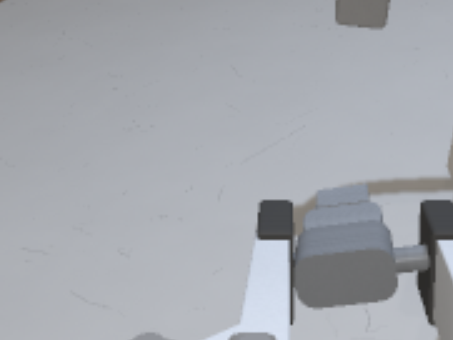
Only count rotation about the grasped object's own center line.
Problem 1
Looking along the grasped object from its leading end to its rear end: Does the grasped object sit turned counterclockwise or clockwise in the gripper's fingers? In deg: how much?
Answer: 9° clockwise
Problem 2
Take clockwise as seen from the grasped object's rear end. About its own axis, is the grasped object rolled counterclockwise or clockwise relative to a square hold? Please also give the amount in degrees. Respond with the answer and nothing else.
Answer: 9° counterclockwise
